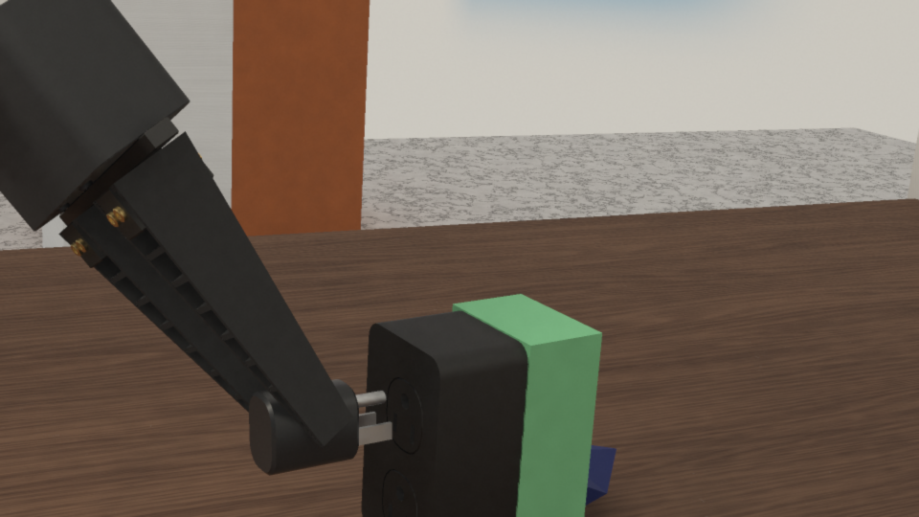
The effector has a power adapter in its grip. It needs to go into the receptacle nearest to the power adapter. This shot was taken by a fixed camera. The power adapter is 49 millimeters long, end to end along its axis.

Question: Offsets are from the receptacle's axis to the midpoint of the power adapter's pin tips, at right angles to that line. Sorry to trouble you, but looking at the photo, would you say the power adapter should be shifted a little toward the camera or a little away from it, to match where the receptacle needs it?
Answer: away
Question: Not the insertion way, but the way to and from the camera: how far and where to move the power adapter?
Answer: 2.2 mm farther from the camera
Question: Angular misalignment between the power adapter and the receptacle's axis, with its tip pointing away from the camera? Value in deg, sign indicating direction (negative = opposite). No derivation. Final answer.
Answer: -2
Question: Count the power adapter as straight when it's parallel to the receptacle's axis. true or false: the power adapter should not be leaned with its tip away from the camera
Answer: false
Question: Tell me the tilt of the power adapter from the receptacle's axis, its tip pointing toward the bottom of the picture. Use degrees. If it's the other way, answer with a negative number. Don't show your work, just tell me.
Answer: 1
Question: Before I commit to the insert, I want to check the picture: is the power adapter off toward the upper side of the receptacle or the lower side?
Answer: It's off toward the upper side in the picture.
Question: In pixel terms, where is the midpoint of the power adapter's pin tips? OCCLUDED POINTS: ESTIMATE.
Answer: x=383, y=411
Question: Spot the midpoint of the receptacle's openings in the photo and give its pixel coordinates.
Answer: x=404, y=415
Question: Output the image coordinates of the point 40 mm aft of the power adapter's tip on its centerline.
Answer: x=283, y=429
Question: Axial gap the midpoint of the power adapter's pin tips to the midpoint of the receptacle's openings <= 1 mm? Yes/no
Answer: no
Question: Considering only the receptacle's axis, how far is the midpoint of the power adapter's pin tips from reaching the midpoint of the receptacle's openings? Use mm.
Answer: 9.3 mm
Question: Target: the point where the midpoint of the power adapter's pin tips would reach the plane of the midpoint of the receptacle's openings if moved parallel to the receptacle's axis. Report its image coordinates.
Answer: x=405, y=407
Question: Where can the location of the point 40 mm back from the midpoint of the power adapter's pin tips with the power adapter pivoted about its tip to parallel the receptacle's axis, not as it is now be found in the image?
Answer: x=285, y=431
